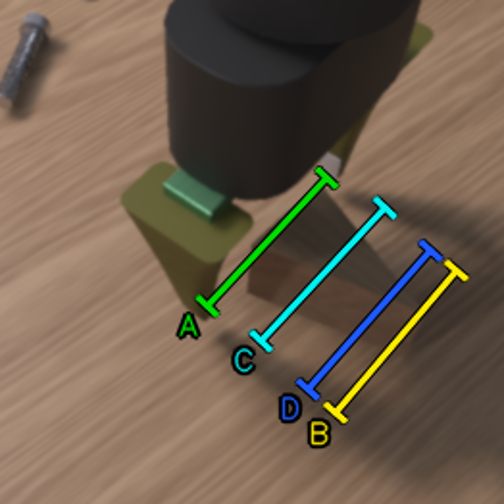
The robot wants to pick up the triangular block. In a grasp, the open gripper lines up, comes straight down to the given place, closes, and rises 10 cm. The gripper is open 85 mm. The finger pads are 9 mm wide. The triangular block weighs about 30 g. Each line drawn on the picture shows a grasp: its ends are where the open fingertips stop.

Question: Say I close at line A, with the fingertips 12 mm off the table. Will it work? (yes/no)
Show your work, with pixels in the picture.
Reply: Open fingertips: (207, 306) and (326, 177)
Way in: clear.
The fingers overlap it by 23 mm from their tips.
They only catch its edge, so the first finger pushes it aside.
Answer: no
